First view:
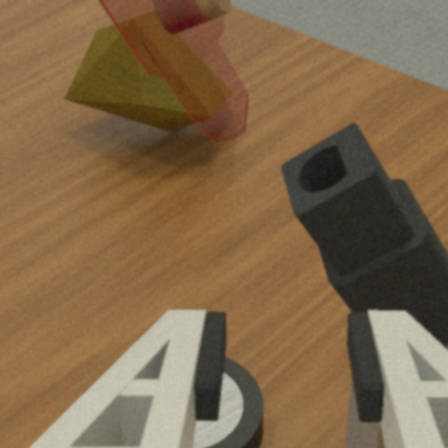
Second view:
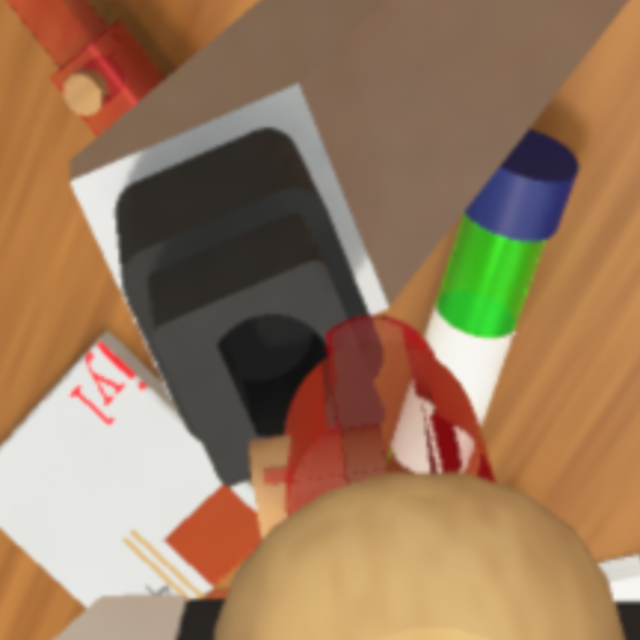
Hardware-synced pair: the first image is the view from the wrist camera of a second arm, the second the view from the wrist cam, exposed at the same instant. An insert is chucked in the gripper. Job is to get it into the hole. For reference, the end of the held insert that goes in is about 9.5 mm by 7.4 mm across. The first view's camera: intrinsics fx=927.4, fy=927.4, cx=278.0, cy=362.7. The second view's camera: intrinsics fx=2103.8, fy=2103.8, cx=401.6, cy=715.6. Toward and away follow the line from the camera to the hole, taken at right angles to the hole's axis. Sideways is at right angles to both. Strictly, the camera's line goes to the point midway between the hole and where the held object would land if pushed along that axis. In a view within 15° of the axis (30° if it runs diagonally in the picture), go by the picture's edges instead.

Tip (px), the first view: (232, 121)
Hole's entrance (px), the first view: (326, 168)
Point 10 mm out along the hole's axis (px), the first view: (295, 122)
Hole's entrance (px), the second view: (271, 376)
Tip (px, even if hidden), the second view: (371, 376)
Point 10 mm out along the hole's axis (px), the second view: (283, 418)
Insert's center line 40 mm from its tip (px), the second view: (409, 612)
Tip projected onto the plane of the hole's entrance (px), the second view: (341, 307)
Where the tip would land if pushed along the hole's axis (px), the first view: (290, 201)
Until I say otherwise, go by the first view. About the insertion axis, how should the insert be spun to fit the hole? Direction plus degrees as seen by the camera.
CCW 14.5°
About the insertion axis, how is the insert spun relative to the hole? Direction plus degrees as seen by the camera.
CW 14.5°
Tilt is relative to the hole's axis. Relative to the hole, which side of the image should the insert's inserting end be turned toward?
Right
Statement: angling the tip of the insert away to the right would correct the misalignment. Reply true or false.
true
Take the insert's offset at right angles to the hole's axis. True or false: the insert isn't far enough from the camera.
True
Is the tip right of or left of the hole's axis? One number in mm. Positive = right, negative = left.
-7.4
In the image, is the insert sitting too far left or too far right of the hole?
Left
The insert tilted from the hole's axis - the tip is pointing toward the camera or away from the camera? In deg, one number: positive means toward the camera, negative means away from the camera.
-2.4
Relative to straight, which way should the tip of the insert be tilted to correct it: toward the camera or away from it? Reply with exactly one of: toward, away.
toward
